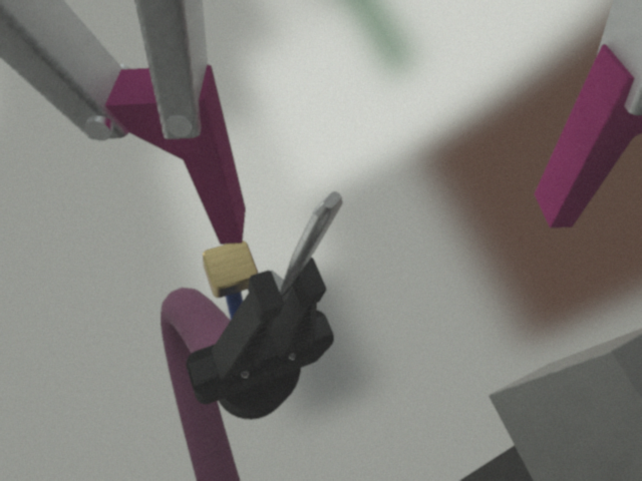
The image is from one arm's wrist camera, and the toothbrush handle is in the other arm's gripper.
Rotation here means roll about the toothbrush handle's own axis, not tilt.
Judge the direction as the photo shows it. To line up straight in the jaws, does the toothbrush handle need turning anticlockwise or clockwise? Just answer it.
clockwise
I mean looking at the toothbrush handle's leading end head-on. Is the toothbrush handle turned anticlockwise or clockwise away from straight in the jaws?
anticlockwise
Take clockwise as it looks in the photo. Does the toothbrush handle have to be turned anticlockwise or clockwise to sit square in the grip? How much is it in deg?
clockwise, 29.9°
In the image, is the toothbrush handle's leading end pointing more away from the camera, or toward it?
toward
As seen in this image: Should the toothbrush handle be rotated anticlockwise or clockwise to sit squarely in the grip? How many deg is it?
clockwise, 29.9°
